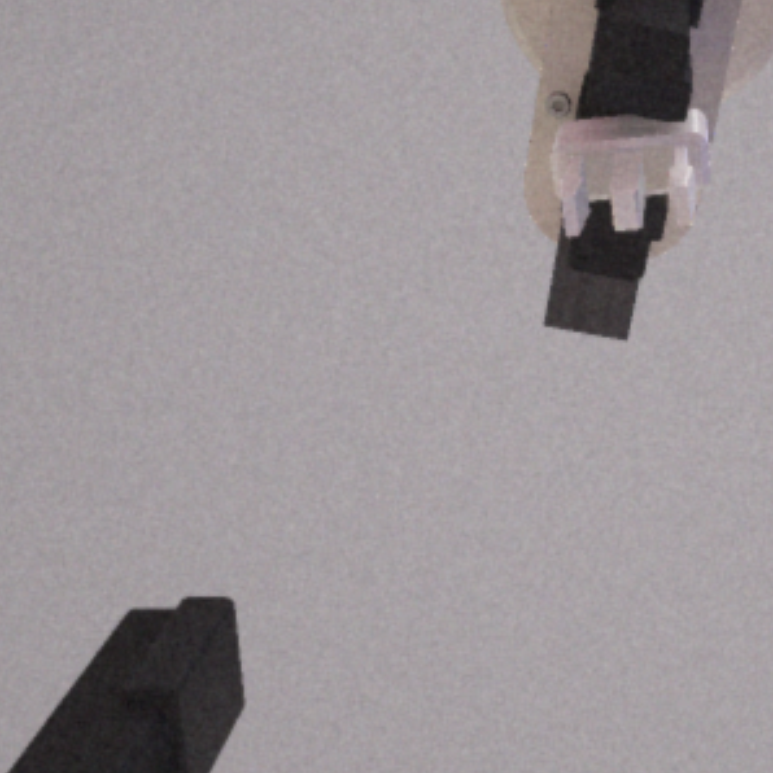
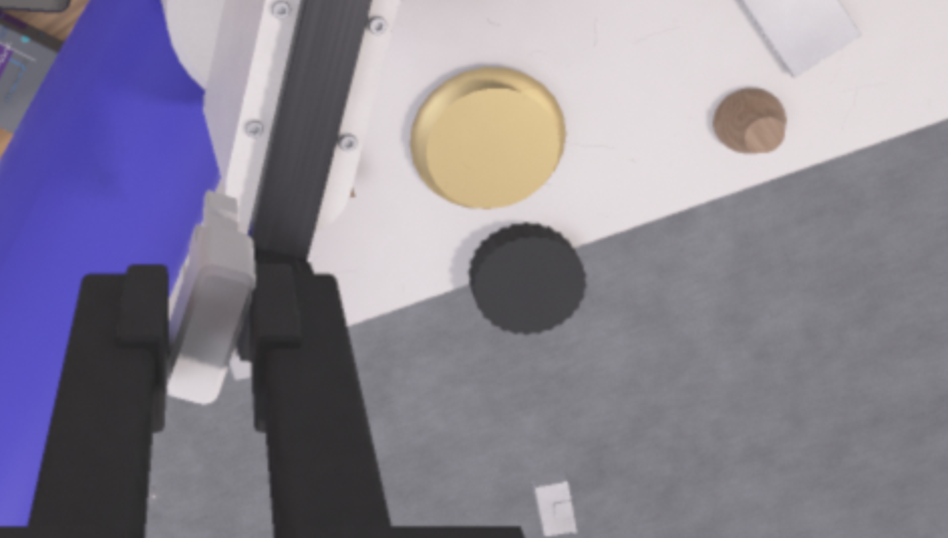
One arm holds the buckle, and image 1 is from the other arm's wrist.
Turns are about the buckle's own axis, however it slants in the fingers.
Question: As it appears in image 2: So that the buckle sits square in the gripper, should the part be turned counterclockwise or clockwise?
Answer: Counterclockwise

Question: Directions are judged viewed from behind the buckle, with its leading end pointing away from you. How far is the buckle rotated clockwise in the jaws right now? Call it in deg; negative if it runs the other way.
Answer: 17

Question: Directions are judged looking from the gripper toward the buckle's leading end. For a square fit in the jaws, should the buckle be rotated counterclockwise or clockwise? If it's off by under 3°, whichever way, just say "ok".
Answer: Counterclockwise

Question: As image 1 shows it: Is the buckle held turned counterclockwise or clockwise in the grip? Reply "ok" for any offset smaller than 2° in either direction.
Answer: Counterclockwise
